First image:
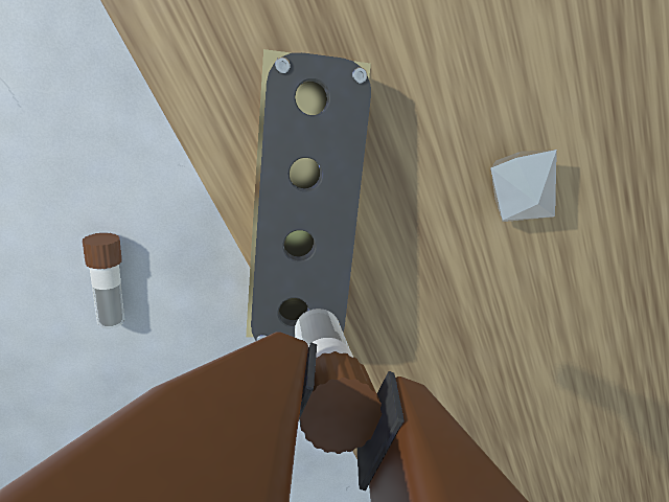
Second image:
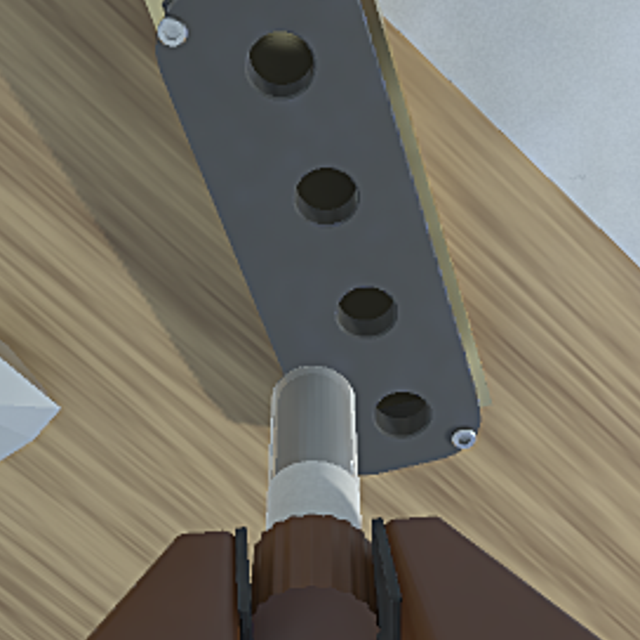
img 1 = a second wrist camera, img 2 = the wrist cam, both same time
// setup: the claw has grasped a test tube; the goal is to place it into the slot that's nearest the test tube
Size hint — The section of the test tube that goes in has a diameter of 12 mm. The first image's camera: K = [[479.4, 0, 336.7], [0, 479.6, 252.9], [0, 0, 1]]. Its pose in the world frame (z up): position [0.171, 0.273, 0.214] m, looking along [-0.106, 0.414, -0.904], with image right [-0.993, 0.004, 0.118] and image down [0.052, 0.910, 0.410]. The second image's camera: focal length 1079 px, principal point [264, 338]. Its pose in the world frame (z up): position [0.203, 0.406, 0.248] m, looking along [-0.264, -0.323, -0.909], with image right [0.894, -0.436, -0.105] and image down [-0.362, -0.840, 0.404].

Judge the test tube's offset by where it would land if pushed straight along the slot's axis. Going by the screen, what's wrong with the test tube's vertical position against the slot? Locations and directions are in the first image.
It's low
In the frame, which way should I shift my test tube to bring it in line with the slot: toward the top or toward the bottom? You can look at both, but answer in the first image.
top
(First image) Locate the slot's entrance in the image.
[299, 246]
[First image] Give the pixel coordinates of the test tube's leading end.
[317, 328]
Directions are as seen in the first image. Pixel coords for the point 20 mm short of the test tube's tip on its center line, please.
[325, 360]
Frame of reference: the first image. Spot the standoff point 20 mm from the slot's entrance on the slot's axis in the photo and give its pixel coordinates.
[302, 258]
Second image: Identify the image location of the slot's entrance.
[326, 197]
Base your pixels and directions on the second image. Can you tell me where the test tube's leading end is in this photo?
[313, 395]
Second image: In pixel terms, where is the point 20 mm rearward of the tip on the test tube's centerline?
[313, 489]
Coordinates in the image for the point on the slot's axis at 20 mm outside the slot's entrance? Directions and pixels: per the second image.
[325, 243]
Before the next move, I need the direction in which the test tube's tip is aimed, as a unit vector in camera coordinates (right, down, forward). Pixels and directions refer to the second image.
[0.03, -0.58, 0.81]
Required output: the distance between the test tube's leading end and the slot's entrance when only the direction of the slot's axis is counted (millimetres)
74.9
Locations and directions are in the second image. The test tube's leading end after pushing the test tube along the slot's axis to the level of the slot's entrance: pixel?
[317, 179]
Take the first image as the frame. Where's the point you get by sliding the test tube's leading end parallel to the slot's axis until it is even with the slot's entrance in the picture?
[299, 256]
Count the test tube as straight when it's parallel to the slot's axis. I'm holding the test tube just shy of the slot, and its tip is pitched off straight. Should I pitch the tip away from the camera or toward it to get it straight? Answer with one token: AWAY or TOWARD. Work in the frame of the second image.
AWAY
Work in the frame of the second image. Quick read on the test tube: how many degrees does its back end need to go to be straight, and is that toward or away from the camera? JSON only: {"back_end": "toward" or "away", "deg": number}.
{"back_end": "toward", "deg": 2}
